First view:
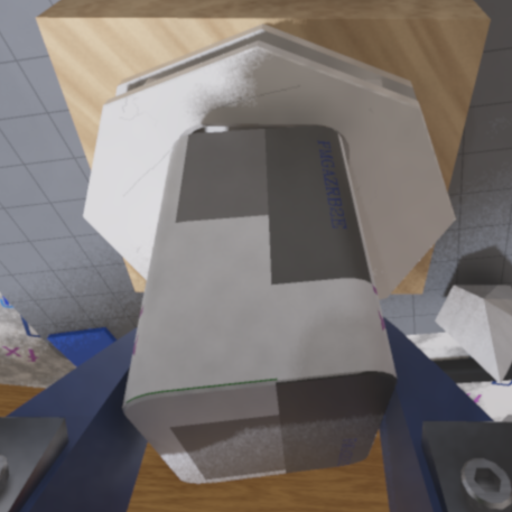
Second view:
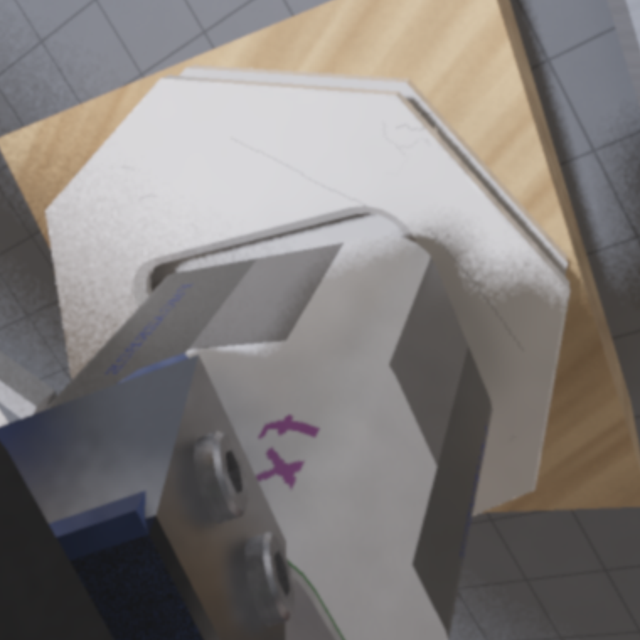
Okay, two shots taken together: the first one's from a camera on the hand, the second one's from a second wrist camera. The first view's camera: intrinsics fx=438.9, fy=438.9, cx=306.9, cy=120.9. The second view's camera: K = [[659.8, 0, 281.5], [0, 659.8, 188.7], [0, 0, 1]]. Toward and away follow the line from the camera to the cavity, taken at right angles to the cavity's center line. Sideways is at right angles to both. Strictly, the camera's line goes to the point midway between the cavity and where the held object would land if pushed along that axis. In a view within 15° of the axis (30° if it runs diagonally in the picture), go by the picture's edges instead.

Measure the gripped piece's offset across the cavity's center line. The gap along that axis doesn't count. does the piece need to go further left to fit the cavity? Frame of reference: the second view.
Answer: yes

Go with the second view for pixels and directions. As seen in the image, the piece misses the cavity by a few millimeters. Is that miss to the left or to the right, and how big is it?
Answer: To the right, 5 mm

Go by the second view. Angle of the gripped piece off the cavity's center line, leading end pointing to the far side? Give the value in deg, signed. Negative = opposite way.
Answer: -9.3

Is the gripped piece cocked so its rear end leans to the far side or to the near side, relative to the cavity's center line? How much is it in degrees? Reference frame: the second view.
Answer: 9.3° to the far side

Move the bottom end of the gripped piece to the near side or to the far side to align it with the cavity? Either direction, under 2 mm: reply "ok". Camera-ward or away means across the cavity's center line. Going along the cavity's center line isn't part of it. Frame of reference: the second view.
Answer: Far side

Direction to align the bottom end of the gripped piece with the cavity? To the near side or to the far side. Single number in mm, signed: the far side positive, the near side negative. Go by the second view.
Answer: +5
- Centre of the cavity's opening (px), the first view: (267, 210)
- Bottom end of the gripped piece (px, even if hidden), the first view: (263, 205)
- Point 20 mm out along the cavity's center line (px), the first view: (260, 270)
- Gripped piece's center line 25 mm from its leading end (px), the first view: (266, 295)
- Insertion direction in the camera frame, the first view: [0.01, -0.57, 0.82]
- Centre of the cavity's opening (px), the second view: (288, 338)
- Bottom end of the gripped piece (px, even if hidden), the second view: (314, 346)
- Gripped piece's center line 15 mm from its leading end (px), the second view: (281, 408)
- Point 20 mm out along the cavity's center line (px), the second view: (248, 405)
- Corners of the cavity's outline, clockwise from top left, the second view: (130, 273), (391, 208), (466, 411), (209, 438)
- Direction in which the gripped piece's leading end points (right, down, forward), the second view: [0.39, -0.47, 0.79]
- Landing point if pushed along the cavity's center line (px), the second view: (322, 331)
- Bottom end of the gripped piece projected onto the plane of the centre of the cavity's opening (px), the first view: (265, 191)
